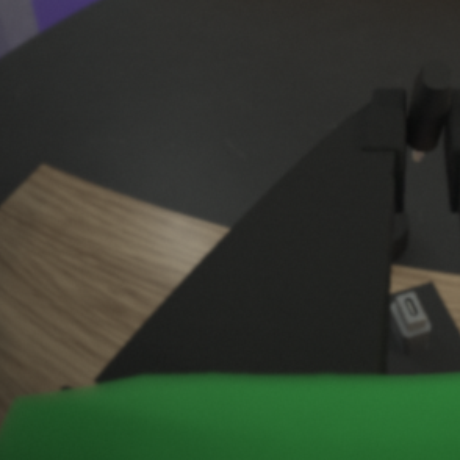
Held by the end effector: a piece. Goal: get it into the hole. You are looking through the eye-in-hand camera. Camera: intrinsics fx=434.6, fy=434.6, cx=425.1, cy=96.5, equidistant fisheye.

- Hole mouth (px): (411, 306)
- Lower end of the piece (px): (417, 149)
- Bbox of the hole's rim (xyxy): [404, 297, 417, 316]
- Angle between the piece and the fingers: 68°
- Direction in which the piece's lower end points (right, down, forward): [-0.16, 0.66, 0.73]
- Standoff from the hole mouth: 77.3 mm
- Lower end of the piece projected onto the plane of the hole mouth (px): (409, 303)
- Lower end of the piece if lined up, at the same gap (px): (420, 153)
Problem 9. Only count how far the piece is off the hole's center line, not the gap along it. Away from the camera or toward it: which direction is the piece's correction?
Toward the camera.
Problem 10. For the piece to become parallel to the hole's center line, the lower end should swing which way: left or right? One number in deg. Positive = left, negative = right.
-7
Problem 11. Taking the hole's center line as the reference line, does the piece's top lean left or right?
Right
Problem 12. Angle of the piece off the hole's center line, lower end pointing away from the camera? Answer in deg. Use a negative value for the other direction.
+16
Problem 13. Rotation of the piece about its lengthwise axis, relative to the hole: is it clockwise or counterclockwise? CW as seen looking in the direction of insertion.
Clockwise
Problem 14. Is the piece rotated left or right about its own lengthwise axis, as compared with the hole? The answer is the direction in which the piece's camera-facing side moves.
Left
